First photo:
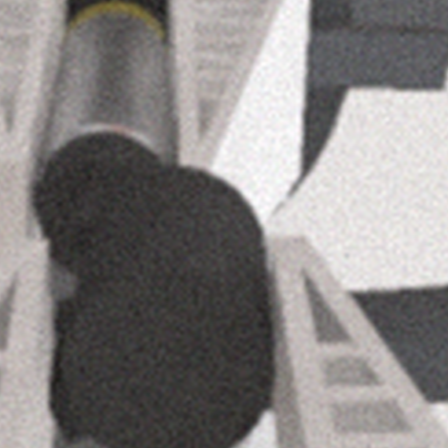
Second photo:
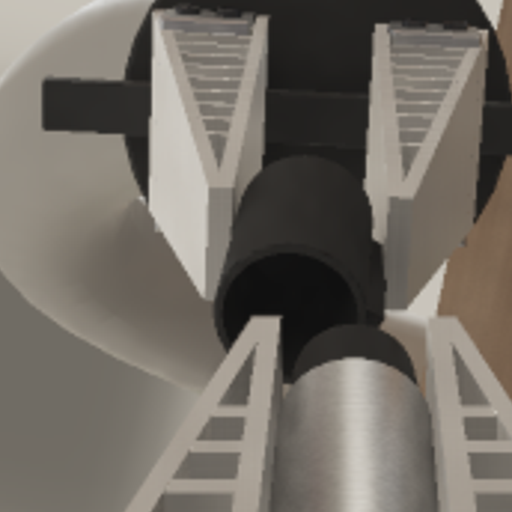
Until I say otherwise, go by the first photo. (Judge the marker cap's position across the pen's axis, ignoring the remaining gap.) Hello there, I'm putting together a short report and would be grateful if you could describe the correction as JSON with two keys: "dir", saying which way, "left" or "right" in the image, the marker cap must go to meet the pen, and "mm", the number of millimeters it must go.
{"dir": "left", "mm": 8.0}
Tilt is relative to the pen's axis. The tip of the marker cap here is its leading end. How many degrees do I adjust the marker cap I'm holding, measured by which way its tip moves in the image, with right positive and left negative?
-2°
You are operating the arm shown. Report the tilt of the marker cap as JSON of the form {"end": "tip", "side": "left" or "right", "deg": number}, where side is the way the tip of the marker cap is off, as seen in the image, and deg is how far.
{"end": "tip", "side": "right", "deg": 2}
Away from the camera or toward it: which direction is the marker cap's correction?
Away from the camera.
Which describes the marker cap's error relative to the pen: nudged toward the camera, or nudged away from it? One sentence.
It's nudged toward the camera.
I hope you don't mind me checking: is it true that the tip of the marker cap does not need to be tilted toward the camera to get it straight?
Yes
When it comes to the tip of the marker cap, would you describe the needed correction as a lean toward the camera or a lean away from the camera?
Away
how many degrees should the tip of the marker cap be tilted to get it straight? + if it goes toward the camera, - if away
-2°
